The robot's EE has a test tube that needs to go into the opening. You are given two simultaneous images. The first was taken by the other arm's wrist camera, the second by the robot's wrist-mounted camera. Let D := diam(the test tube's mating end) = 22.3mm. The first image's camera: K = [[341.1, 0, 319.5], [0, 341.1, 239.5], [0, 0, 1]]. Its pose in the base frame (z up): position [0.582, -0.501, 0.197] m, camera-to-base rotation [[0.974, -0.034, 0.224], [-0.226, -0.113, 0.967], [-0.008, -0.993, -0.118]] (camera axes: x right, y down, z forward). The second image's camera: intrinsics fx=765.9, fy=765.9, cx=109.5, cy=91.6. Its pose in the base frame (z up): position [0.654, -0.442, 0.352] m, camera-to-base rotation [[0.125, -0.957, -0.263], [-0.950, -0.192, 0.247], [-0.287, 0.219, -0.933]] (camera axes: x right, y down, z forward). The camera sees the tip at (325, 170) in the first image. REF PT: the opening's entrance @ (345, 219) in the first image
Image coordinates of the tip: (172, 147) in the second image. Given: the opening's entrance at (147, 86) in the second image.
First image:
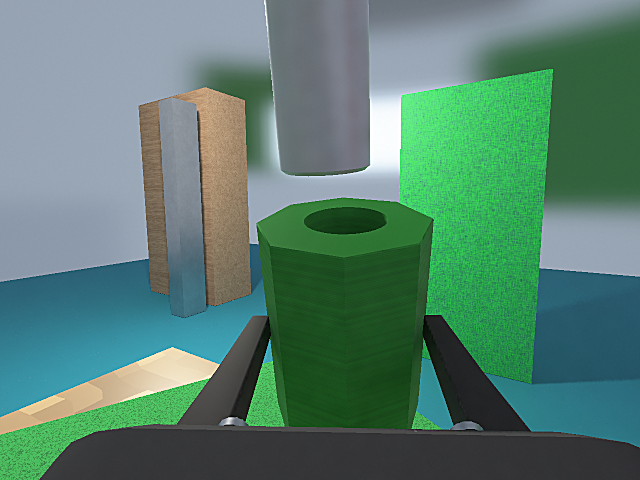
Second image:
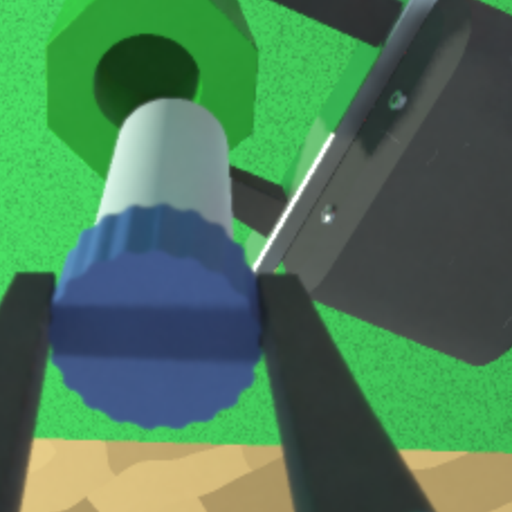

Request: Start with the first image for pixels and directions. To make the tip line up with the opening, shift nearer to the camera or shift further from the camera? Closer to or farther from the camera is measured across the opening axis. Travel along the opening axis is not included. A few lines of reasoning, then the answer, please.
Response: The first image: tip at (325, 170), opening at (345, 219)
The second image: tip at (172, 147), opening at (147, 86)
Let g be the gap along the axis, d the offset away from the first image's camera, and s the offset to the right in the first image
s ≈ -5.0 mm
In the first image it looks 12.3 mm out along the axis: 0.95 g + 0.32 d + 0.01 s = 12.3
In the second image it looks 5.5 mm across the axis (right is positive): -0.93 d + 0.37 s = 5.5
Solving: g = 15.7 mm, d = -7.9 mm
Answer: further
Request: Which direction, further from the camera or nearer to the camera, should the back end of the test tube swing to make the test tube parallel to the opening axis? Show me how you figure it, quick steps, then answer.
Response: If it were straight, the test tube would be seen about 79° from end-on
It's seen about 83° from end-on
Its back end leans 83 - 79 = 4° further from the camera, so its tip points nearer to the camera
Answer: nearer
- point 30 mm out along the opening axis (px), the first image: (343, 107)
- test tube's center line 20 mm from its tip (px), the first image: (320, 82)
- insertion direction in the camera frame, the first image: [0.04, 0.93, 0.38]
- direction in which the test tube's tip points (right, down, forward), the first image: [0.06, 0.95, 0.31]
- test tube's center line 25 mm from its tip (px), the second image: (166, 206)
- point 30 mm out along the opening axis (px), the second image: (145, 141)
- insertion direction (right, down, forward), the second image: [0.05, -0.35, 0.94]
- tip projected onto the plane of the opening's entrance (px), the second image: (170, 118)
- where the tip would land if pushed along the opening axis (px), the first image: (327, 229)
